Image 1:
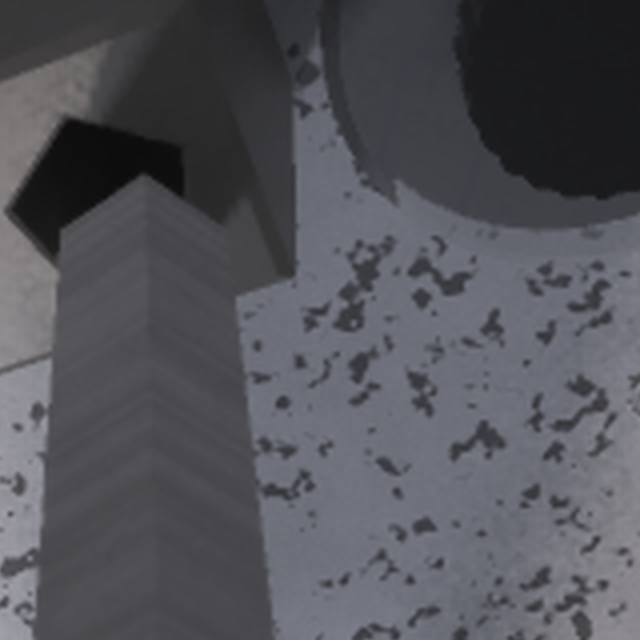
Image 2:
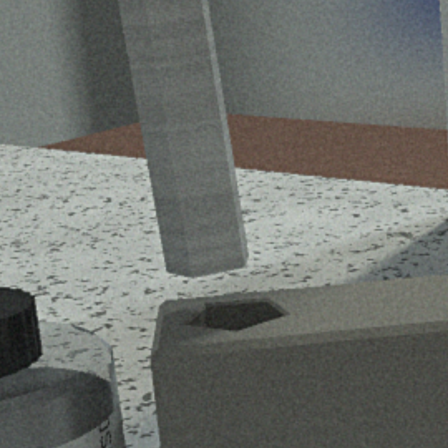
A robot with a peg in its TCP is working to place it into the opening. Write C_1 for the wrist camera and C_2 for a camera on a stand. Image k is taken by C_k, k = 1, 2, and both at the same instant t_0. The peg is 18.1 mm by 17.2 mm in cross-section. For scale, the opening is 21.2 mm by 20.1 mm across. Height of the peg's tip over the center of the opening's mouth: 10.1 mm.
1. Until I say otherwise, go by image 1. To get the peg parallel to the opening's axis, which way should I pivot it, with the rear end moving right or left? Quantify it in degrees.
Left, 5°

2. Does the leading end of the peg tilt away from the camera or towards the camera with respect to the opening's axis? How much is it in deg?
Towards, 1°

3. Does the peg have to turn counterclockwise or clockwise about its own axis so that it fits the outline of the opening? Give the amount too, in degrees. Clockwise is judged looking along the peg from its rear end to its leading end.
Counterclockwise, 23°

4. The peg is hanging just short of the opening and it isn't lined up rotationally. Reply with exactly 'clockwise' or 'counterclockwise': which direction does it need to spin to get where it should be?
counterclockwise
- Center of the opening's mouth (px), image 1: [105, 207]
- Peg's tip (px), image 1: [143, 255]
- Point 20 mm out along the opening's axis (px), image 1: [88, 287]
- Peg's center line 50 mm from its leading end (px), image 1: [150, 529]
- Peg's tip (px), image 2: [211, 266]
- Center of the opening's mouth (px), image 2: [236, 313]
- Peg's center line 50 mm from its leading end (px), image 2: [170, 29]
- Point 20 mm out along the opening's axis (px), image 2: [227, 222]
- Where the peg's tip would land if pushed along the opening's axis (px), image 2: [215, 311]
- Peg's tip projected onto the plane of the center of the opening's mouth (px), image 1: [150, 216]
